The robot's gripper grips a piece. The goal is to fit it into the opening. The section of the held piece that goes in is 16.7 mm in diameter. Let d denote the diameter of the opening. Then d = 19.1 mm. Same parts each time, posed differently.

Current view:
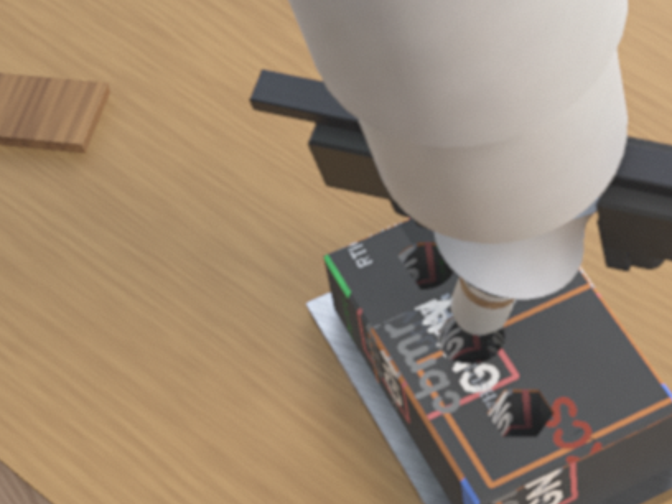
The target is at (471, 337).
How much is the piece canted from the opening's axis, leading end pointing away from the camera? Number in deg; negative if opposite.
4
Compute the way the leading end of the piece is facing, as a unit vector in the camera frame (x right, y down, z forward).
[-0.24, 0.60, 0.76]

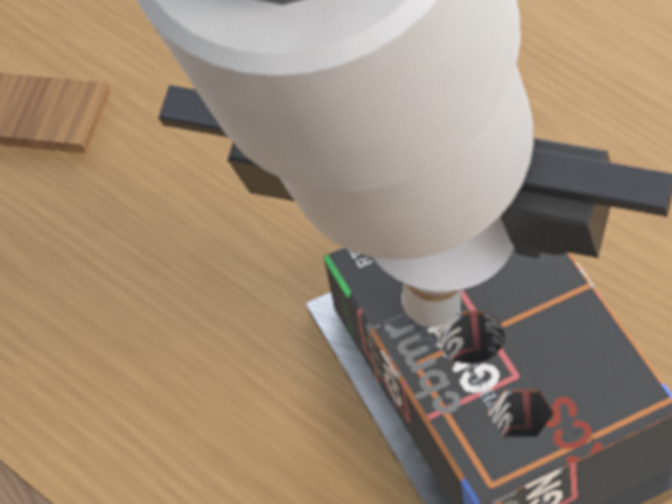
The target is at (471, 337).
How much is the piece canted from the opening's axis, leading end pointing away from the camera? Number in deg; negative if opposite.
4
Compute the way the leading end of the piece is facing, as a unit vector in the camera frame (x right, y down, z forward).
[-0.10, 0.61, 0.79]

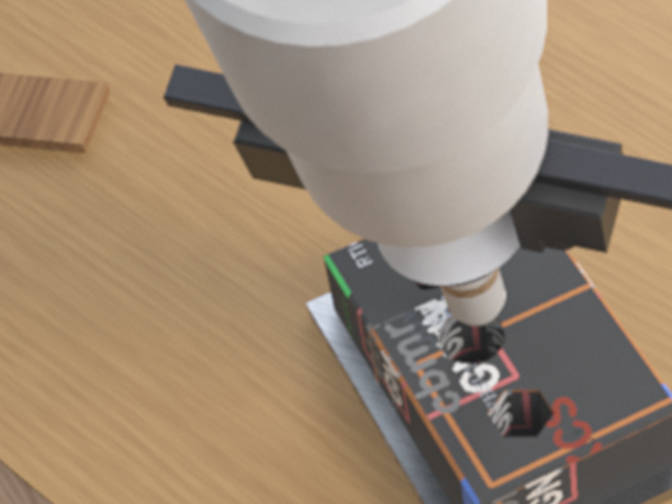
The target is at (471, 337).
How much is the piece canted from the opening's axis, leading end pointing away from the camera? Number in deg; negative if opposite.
1
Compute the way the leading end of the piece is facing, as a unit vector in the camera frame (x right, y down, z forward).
[0.16, 0.62, 0.77]

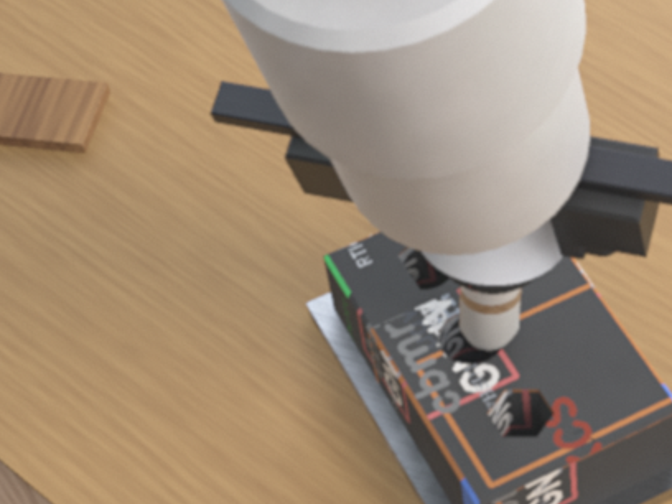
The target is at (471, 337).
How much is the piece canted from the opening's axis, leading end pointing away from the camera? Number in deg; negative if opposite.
-7
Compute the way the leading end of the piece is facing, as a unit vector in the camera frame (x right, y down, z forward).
[-0.04, 0.75, 0.66]

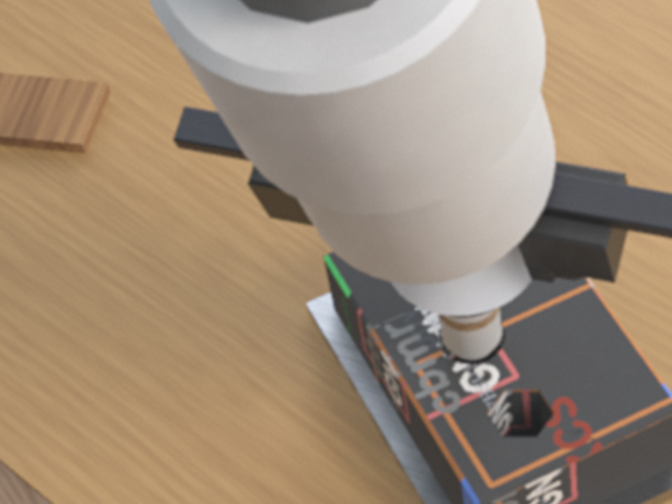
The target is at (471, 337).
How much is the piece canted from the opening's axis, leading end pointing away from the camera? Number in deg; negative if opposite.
0
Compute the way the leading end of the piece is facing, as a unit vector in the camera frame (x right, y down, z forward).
[0.05, 0.65, 0.76]

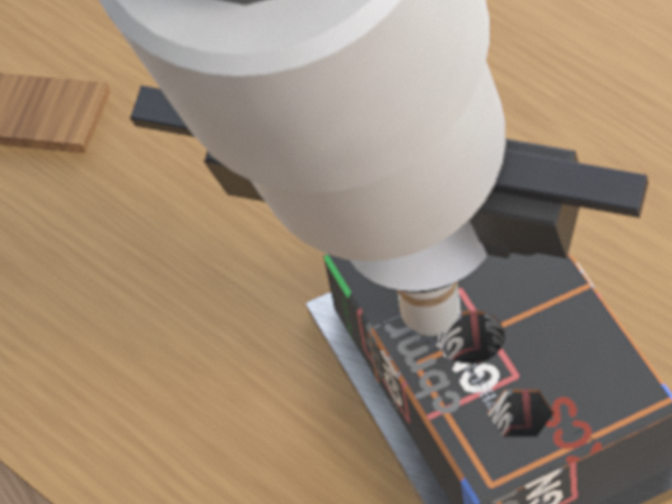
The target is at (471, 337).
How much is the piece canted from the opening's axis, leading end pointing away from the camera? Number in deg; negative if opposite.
0
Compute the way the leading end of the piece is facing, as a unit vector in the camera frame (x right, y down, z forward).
[0.05, 0.65, 0.76]

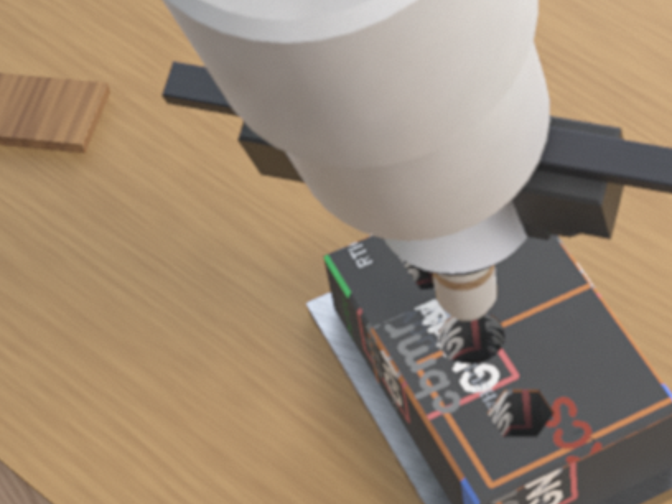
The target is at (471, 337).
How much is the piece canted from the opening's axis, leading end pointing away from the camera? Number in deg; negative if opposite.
0
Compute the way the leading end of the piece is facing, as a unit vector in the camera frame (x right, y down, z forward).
[0.05, 0.65, 0.76]

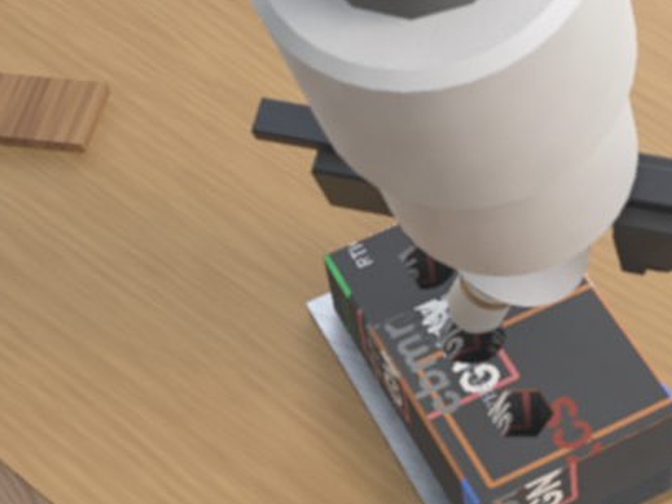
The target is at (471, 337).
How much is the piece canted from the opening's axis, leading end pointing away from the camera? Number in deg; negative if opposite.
8
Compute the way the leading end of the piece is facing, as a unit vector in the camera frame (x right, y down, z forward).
[-0.32, 0.55, 0.77]
